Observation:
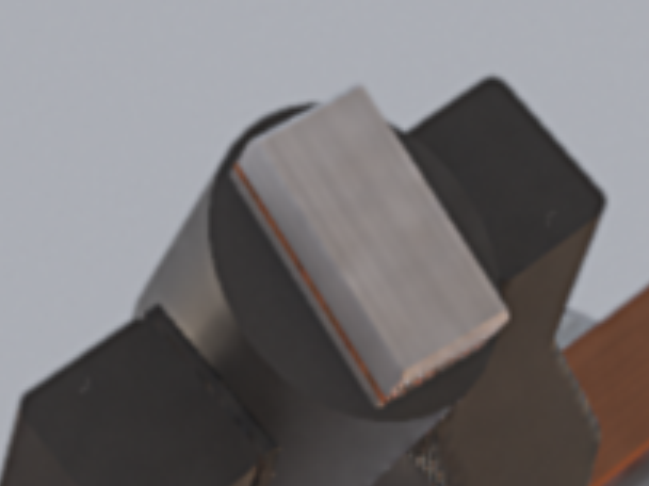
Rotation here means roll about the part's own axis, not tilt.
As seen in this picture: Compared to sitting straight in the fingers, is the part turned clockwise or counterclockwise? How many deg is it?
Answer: Clockwise, 5°
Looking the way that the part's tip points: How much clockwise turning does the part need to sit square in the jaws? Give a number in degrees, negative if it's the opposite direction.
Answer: 5
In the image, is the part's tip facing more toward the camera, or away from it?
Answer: Toward
